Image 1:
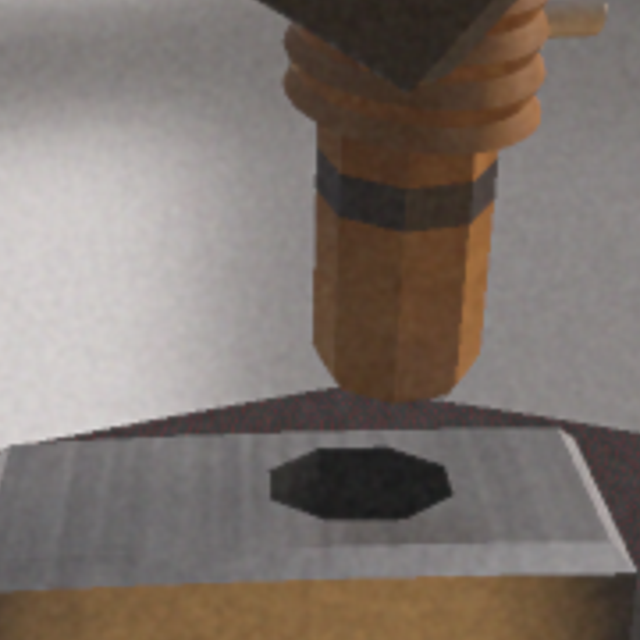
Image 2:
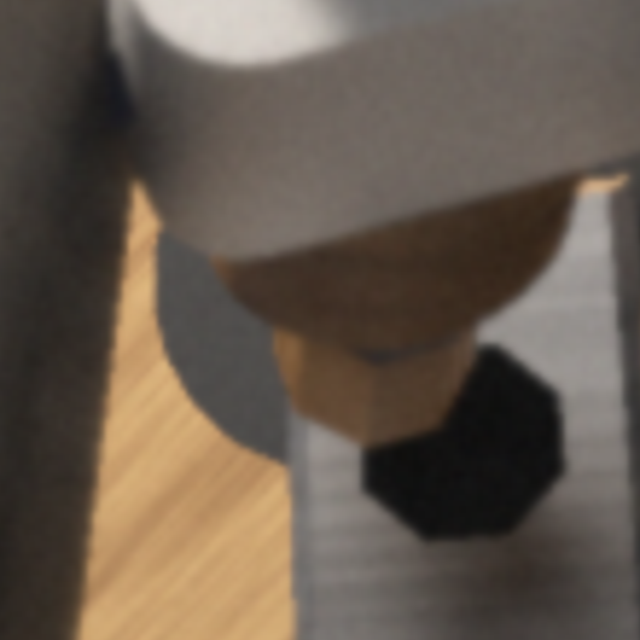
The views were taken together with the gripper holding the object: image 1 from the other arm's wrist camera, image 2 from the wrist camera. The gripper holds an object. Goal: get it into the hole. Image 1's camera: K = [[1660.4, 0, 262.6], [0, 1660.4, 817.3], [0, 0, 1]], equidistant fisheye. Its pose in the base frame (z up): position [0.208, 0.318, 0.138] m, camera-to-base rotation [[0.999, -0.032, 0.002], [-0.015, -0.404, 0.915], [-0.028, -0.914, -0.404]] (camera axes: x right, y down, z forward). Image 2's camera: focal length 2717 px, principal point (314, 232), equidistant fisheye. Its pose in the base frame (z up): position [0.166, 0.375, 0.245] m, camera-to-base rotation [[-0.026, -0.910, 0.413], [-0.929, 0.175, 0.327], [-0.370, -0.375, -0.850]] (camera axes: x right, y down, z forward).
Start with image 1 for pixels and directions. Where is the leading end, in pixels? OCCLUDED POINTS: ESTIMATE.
(395, 364)

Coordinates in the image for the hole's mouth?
(359, 482)

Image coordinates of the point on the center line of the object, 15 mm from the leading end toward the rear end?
(408, 142)

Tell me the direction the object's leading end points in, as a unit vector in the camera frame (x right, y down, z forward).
[0.00, 0.68, 0.74]

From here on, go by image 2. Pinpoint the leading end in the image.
(371, 364)

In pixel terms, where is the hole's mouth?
(461, 442)

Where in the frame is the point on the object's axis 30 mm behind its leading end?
(407, 80)

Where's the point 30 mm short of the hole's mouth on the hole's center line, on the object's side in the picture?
(376, 209)

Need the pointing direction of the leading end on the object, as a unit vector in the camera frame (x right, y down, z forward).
[-0.03, 0.44, 0.90]

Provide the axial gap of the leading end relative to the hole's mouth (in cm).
0.62 cm

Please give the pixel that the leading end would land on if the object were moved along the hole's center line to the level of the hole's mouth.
(388, 405)

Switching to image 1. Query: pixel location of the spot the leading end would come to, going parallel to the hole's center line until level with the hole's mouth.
(394, 456)

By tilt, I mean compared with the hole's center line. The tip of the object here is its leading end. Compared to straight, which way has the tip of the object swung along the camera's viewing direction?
Away from the camera

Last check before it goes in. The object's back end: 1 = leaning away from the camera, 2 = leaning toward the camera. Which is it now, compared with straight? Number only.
2

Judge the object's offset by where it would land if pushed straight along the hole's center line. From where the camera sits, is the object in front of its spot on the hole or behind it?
behind

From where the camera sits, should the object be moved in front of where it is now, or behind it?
in front

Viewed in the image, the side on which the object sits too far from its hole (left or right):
Right

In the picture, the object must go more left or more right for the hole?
More left

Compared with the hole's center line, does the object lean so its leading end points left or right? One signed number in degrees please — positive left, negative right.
2.3

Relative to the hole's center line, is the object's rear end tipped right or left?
Right
